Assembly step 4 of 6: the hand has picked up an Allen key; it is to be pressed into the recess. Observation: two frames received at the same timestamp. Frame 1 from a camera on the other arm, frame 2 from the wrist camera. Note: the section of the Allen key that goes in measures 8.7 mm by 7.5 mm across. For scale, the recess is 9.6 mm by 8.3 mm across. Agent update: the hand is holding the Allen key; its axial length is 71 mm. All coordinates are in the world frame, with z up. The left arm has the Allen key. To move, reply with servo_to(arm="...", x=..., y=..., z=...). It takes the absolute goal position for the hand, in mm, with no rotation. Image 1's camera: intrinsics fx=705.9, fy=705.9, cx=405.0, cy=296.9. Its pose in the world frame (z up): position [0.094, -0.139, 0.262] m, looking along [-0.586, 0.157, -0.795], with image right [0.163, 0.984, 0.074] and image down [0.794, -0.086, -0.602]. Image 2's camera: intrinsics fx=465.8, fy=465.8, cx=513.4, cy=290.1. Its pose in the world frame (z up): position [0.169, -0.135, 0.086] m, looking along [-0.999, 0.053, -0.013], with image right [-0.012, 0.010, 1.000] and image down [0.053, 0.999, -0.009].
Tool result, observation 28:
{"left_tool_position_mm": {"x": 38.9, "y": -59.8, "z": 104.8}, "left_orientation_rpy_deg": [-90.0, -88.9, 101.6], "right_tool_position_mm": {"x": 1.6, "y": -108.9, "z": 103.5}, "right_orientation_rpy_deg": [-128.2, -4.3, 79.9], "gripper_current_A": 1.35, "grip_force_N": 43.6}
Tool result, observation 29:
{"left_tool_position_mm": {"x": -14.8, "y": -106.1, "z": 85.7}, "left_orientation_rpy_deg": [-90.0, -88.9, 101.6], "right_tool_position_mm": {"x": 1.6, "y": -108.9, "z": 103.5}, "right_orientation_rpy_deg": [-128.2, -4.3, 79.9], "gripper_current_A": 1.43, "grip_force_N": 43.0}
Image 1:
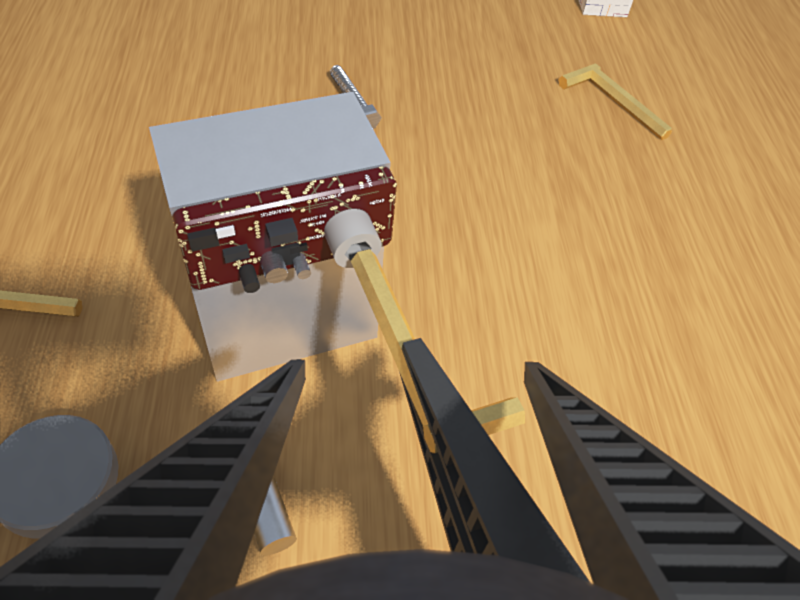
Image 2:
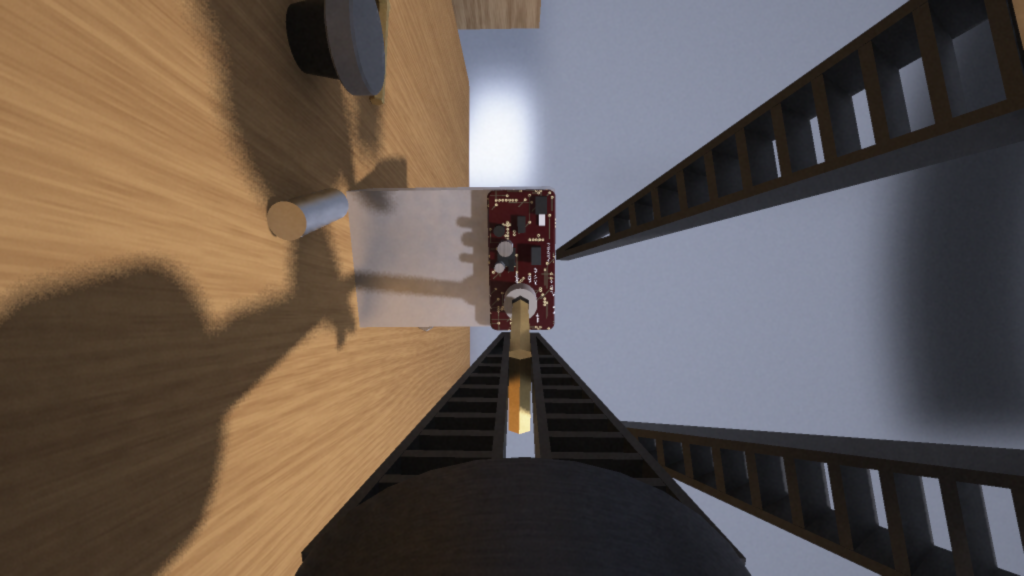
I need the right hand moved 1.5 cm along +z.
servo_to(arm="right", x=1.6, y=-108.9, z=118.5)

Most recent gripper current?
1.43 A

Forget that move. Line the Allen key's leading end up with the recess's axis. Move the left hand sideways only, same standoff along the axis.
servo_to(arm="left", x=-14.7, y=-106.8, z=85.7)
